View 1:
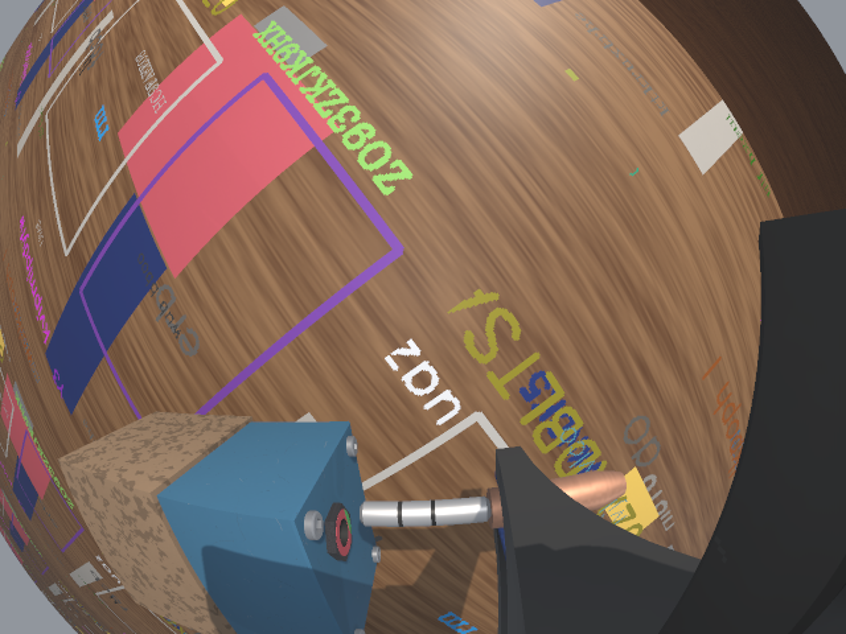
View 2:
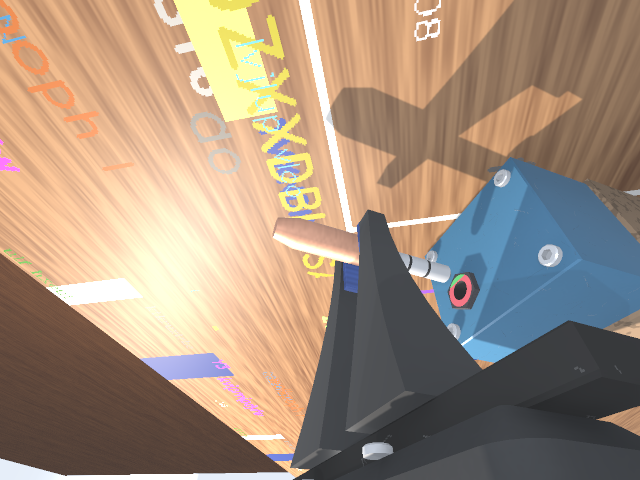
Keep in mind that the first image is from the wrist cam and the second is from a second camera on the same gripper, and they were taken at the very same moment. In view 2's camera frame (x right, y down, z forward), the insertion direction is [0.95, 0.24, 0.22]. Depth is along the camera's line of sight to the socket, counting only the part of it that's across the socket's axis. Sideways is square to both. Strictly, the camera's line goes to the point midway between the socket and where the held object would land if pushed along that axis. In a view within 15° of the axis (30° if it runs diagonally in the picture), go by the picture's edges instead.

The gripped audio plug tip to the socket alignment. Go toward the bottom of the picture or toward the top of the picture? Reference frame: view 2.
Down
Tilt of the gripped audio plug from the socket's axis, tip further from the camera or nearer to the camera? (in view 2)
Further
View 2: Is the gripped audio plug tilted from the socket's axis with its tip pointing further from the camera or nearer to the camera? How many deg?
Further, 2 degrees
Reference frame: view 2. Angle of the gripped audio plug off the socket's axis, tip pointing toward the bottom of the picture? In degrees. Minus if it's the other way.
1
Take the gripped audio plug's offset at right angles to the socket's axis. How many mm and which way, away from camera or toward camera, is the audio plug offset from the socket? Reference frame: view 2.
5 mm away from the camera.
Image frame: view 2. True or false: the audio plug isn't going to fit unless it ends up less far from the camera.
True
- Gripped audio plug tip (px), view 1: [361, 513]
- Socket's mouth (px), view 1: [343, 532]
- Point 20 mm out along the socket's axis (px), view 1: [433, 530]
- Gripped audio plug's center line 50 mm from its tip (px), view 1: [570, 495]
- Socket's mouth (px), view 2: [460, 290]
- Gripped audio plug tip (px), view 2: [446, 274]
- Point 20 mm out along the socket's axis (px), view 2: [409, 277]
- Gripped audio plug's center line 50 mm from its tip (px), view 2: [317, 239]
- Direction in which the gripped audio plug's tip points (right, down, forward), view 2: [0.93, 0.26, 0.25]
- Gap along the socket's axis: 3 mm
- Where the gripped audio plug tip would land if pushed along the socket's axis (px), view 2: [454, 276]
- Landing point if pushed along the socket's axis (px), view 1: [349, 513]
